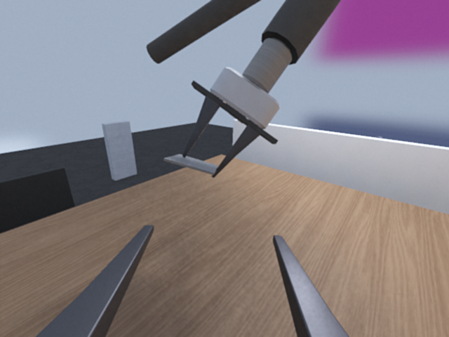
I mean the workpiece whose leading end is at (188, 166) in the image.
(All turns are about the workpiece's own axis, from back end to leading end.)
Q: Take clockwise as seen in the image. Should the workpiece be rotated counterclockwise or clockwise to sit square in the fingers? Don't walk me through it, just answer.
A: clockwise
